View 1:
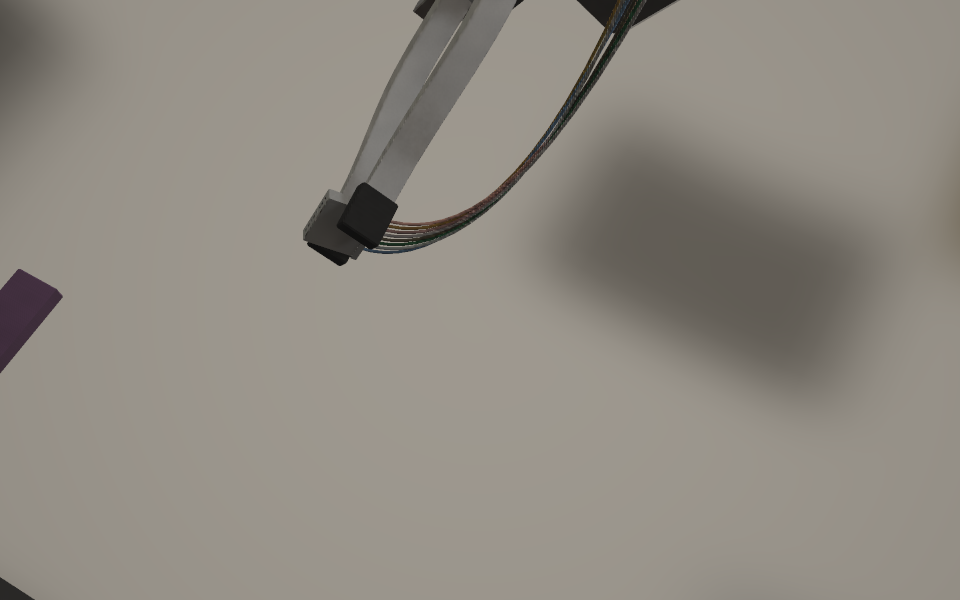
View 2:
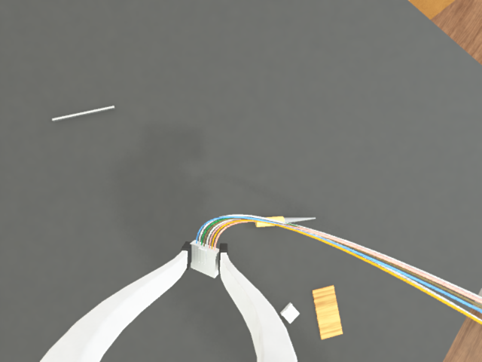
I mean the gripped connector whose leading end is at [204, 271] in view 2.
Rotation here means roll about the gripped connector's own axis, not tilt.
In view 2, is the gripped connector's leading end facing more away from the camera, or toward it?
Away
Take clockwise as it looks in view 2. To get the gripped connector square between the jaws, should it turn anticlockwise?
Yes
